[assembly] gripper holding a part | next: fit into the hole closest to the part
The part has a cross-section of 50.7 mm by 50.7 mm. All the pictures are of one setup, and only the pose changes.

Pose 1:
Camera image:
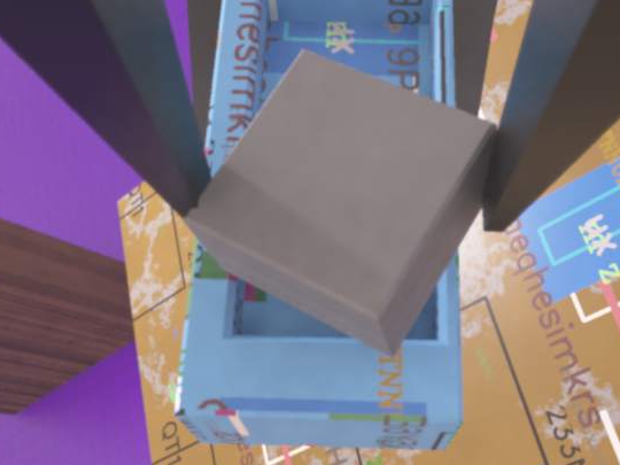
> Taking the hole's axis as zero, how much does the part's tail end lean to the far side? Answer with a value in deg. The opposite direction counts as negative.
0

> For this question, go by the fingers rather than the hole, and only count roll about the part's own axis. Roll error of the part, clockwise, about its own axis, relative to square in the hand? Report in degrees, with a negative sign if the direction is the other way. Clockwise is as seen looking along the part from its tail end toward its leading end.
30

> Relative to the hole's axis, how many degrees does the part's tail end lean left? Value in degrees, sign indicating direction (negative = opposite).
10

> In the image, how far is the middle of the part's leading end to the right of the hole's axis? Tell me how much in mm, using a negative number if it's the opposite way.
4.7
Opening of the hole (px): (338, 241)
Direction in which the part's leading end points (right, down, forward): [0.16, 0.34, 0.93]
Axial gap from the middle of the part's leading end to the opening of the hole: 10.7 mm

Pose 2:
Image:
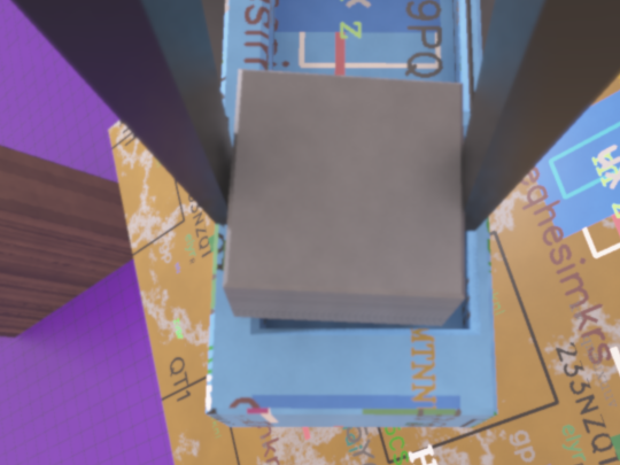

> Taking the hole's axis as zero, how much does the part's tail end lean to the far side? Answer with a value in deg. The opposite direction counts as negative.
0

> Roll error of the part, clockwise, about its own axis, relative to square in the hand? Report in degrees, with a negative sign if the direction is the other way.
0

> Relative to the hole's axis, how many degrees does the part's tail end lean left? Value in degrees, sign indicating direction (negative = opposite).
-4

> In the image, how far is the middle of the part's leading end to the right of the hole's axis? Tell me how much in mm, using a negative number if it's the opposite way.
-6.0
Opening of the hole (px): (365, 226)
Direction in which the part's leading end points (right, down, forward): [-0.07, 0.23, 0.97]
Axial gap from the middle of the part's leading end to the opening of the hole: 2.7 mm
